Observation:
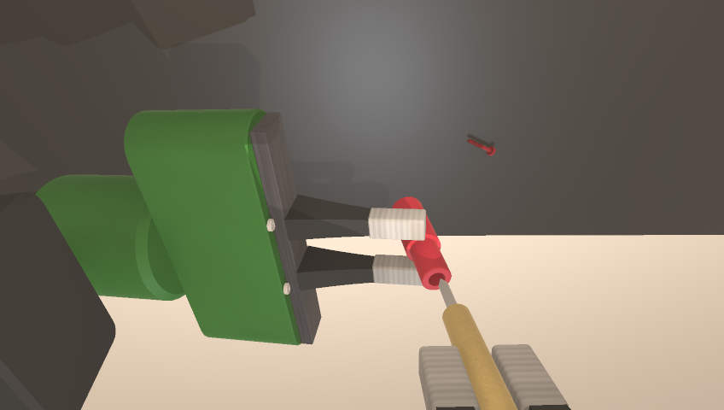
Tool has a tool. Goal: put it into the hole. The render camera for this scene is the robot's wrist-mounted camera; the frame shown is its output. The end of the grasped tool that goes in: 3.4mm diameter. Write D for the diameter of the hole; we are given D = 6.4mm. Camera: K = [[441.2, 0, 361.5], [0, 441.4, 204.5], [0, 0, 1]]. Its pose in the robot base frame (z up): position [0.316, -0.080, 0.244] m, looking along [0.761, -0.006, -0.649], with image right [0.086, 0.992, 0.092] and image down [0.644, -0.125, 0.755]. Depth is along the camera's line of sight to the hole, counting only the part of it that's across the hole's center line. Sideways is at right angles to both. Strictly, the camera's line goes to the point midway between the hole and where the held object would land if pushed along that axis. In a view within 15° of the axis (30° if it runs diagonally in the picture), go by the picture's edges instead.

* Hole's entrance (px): (436, 279)
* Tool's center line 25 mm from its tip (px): (455, 315)
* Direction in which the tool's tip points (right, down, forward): [-0.01, -0.27, 0.96]
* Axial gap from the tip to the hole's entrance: 0.39 cm
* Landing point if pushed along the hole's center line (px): (437, 272)
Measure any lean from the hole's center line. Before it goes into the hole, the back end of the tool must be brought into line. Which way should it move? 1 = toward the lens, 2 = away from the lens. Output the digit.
2
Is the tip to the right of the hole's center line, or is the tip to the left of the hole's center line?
Right
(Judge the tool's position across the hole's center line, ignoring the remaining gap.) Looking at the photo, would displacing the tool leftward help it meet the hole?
Yes
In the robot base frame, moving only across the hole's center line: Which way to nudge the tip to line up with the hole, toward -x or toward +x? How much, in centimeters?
0.35 cm +x
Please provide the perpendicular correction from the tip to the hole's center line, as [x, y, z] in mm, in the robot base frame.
[3.5, -0.3, 1.0]
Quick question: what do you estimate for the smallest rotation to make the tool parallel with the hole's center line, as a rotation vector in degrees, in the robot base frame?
[-6, 18, -3]
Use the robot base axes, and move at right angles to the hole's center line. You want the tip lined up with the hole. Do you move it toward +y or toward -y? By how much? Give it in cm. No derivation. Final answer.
0.03 cm -y
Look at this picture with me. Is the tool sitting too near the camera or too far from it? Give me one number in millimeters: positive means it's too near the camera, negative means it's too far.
+3.4 mm
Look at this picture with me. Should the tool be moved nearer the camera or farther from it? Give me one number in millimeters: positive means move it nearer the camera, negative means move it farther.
-3.4 mm
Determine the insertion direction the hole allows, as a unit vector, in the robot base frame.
[0.26, -0.09, -0.96]
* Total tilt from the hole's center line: 19.6°
